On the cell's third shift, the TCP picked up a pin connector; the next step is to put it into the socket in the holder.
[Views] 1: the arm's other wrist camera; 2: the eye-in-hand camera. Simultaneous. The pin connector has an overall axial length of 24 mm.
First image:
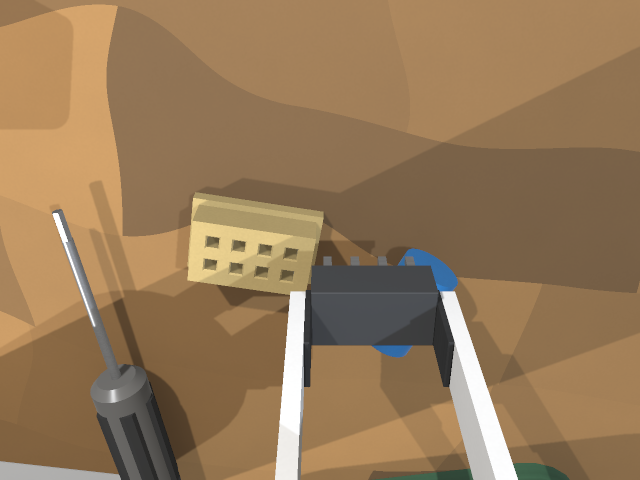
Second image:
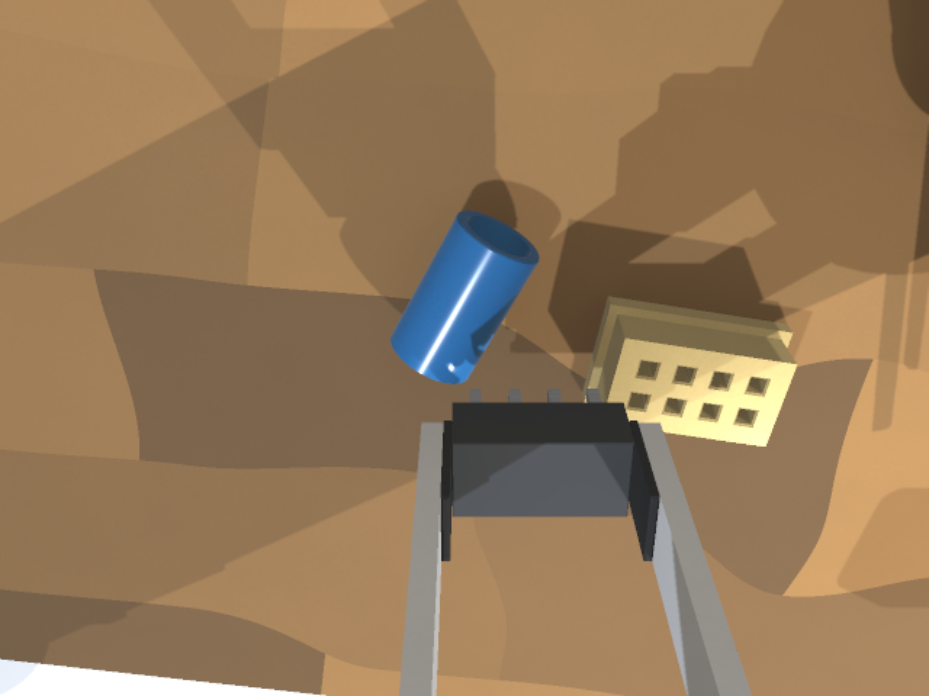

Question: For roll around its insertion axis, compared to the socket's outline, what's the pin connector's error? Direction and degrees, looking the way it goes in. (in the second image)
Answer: Counterclockwise 9.7°
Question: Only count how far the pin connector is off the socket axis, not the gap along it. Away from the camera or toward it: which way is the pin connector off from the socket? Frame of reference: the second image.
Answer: toward
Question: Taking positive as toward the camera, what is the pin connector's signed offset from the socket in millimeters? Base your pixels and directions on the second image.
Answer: +10.5 mm
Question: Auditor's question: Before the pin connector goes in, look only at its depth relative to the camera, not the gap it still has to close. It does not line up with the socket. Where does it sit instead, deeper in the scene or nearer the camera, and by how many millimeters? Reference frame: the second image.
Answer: Nearer the camera, 10.5 mm
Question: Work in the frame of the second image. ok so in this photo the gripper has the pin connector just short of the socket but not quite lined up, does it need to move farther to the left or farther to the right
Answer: farther to the right
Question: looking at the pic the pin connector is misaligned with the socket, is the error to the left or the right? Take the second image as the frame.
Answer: to the left
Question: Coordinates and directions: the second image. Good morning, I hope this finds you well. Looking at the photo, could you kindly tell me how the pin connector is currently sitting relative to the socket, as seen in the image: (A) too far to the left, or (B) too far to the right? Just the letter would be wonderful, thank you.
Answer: A
